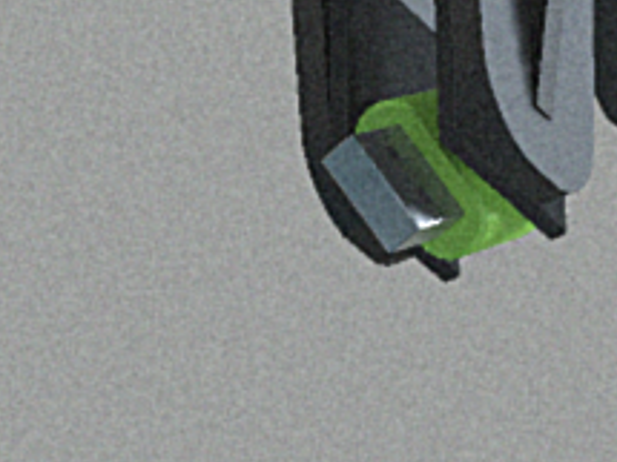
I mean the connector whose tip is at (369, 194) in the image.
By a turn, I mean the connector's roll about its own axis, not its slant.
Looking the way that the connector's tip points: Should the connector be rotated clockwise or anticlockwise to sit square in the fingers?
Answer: anticlockwise
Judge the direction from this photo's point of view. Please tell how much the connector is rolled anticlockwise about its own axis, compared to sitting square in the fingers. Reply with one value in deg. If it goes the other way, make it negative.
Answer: 16
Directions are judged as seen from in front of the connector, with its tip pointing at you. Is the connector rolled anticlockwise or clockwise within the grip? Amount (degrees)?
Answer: 16 deg anticlockwise
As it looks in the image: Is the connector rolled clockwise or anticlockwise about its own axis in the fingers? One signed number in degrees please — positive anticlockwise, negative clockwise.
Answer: 16
